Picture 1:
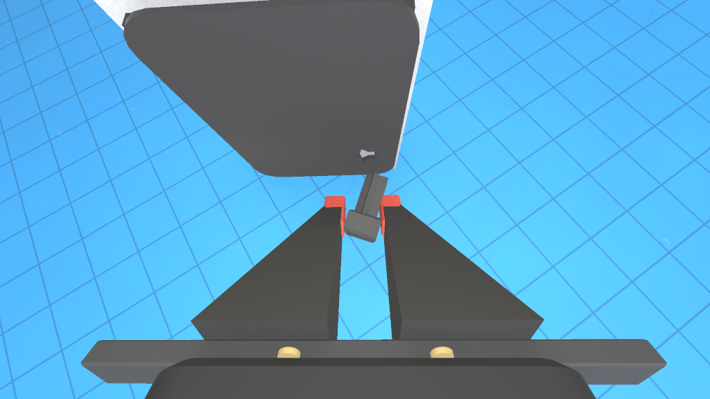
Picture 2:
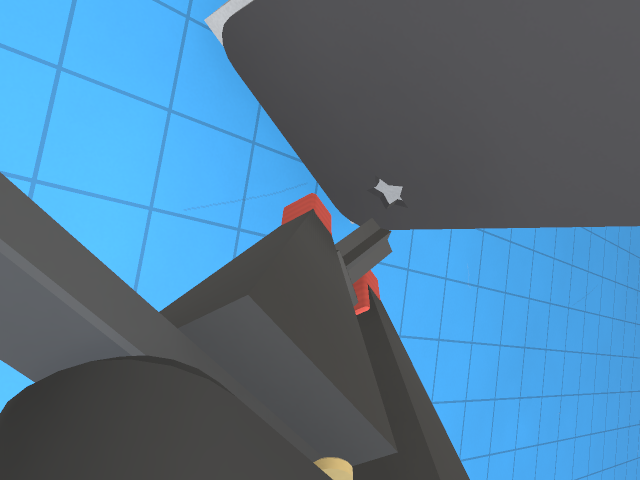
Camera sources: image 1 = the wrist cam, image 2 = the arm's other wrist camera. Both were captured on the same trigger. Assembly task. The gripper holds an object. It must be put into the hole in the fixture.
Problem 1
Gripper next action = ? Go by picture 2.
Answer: Tilt the object's rear end 15 deg right and 11 deg away from the camera, pivoting on its leading end. Move the object 4.2 mm left and 2.9 mm towards the camera. Then push it straight in.

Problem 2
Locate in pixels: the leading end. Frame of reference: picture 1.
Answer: (378, 177)

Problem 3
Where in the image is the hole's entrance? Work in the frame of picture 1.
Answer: (366, 155)

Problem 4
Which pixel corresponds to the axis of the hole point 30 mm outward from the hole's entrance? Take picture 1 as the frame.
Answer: (367, 219)

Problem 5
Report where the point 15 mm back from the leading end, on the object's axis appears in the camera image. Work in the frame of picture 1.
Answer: (368, 208)

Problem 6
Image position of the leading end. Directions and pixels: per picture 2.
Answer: (378, 236)

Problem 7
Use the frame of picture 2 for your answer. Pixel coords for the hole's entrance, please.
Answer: (387, 194)

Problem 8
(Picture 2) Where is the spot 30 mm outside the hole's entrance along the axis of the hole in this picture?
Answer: (330, 278)

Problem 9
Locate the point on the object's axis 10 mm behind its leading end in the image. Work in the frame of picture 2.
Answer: (354, 254)

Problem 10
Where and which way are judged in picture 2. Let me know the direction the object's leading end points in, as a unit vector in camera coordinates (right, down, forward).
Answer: [0.67, -0.47, 0.57]

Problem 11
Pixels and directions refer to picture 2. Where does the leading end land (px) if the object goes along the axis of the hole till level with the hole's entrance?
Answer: (396, 207)

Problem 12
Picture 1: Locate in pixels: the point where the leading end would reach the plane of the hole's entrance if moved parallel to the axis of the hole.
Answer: (377, 155)
